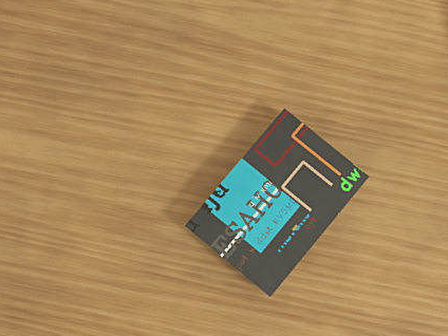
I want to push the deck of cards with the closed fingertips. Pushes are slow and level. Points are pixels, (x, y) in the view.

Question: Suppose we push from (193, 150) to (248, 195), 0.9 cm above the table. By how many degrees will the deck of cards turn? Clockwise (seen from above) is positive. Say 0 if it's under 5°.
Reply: -15
